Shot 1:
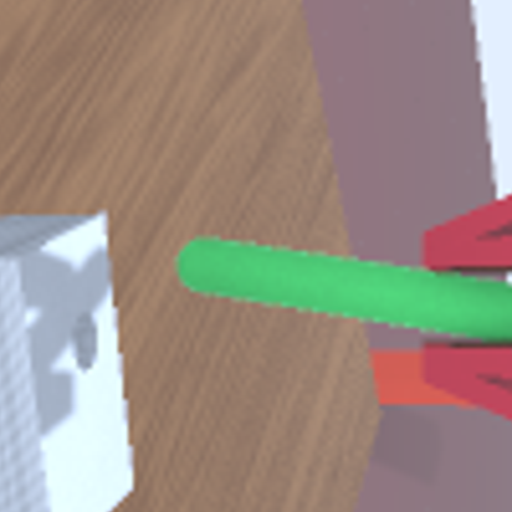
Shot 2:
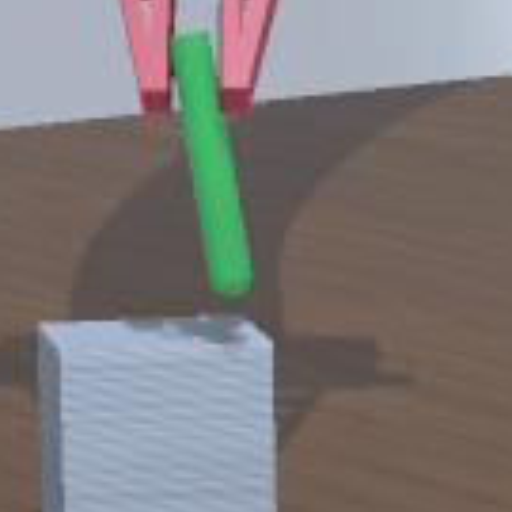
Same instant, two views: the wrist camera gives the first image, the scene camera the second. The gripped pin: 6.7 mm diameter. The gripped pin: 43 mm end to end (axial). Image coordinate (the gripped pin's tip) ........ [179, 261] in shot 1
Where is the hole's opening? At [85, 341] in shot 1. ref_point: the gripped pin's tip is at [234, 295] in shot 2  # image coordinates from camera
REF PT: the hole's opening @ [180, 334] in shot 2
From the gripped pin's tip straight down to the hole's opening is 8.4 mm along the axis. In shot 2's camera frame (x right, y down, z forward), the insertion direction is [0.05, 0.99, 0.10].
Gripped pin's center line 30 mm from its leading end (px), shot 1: [417, 298]
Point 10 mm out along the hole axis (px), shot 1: [164, 342]
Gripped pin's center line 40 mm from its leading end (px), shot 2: [191, 53]
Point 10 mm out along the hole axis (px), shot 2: [178, 275]
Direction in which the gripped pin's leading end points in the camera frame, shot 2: [0.17, 0.98, 0.00]
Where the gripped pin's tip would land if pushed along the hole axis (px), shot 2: [235, 345]
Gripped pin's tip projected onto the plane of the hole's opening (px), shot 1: [116, 262]
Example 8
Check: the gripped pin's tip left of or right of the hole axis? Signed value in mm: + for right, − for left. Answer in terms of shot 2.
9.0
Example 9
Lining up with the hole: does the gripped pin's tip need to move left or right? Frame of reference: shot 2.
Left
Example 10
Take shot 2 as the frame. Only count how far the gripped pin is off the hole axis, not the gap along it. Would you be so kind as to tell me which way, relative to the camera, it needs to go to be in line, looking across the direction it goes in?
Away from the camera
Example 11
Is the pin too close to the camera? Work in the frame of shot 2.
Yes.
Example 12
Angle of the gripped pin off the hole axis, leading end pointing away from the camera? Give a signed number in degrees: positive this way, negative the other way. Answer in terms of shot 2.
-4.4
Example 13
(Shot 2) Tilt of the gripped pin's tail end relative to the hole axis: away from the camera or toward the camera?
Away
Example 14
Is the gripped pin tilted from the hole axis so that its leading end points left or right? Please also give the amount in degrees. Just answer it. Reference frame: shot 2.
Right, 8.5 deg
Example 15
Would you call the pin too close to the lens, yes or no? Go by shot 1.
No
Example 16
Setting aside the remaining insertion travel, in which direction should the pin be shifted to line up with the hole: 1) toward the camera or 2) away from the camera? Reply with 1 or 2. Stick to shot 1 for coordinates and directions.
1
